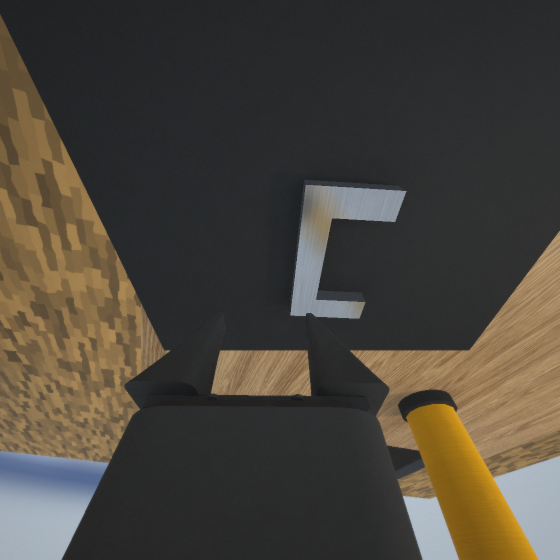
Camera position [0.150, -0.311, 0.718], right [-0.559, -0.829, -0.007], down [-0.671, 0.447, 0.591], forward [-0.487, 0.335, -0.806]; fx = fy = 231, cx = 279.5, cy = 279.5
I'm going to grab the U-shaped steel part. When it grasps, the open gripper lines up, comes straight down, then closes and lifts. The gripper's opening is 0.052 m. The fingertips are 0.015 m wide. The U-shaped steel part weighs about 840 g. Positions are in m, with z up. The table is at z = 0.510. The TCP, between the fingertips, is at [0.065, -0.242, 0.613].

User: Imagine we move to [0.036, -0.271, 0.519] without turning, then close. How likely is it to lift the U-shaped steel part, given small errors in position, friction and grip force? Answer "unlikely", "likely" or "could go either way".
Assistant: likely
